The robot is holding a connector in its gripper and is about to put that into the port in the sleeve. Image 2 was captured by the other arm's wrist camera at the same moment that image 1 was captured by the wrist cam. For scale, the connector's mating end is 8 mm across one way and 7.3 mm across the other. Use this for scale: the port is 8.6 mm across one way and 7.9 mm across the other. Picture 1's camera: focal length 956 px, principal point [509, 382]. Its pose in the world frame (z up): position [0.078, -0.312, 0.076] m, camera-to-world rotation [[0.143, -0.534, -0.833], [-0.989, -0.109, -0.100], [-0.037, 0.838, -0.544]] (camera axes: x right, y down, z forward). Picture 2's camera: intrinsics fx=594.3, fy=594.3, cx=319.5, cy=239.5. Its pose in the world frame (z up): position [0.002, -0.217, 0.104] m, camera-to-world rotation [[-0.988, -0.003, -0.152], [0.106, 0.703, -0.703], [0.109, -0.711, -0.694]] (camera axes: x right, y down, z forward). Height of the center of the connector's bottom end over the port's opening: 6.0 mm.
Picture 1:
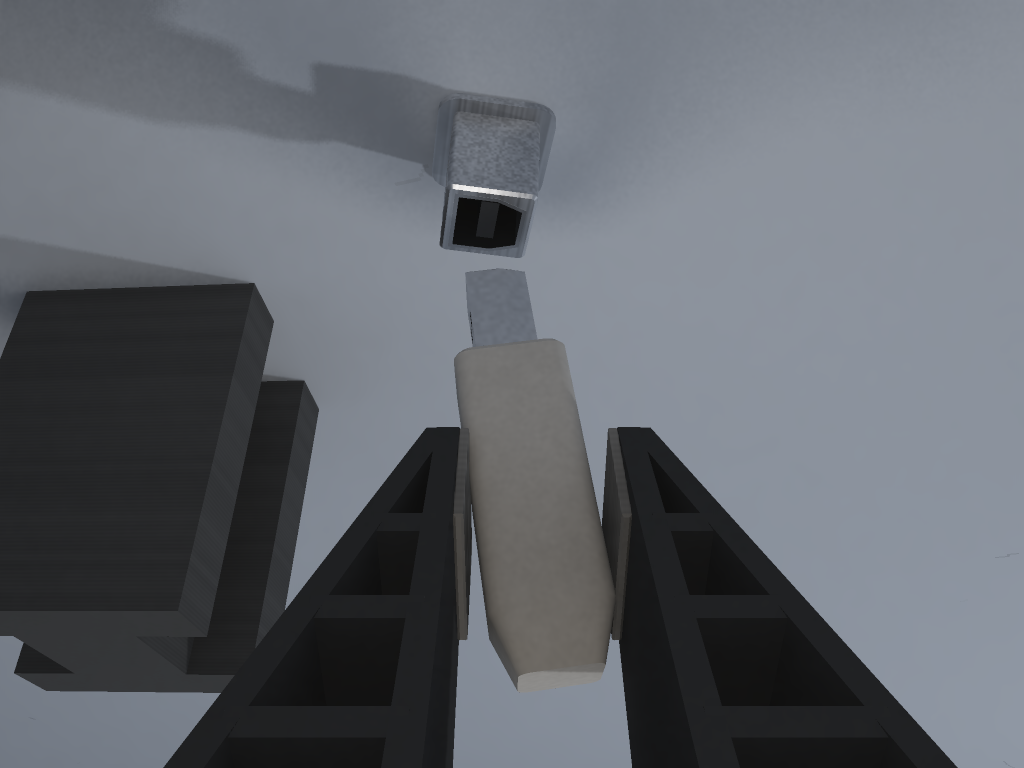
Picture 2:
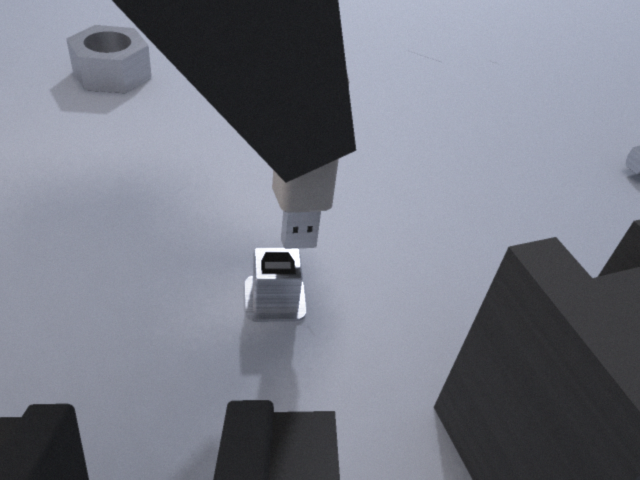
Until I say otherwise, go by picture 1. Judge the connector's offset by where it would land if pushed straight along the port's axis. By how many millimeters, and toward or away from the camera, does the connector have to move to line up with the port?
4.6 mm toward the camera.
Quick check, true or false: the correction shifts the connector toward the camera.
True
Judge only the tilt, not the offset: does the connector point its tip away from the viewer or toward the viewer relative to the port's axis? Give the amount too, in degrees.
2.1 degrees toward
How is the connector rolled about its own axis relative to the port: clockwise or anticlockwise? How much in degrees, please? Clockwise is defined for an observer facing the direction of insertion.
8.1 degrees anticlockwise
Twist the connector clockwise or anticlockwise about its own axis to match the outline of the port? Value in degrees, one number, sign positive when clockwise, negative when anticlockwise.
+8.1
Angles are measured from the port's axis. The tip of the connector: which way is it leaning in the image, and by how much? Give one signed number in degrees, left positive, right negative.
10.4°
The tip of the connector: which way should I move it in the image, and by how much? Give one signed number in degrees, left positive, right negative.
-10.4°
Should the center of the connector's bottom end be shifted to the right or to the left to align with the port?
Left
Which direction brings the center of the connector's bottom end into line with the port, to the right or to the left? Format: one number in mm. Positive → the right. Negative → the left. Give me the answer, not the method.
-1.5
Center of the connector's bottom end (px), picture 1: [495, 287]
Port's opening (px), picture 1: [487, 225]
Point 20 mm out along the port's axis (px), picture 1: [478, 358]
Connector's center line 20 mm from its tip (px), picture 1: [518, 428]
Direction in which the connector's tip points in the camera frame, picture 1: [-0.14, -0.85, 0.50]
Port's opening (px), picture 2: [278, 263]
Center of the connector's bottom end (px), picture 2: [297, 240]
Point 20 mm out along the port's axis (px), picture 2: [283, 202]
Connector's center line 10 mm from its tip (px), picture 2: [300, 206]
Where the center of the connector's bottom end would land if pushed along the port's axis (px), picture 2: [295, 257]
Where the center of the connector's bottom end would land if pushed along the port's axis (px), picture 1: [497, 250]
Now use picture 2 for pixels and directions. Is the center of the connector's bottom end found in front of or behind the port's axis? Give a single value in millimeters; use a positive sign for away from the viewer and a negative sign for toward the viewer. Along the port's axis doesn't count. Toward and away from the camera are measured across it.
+2.5
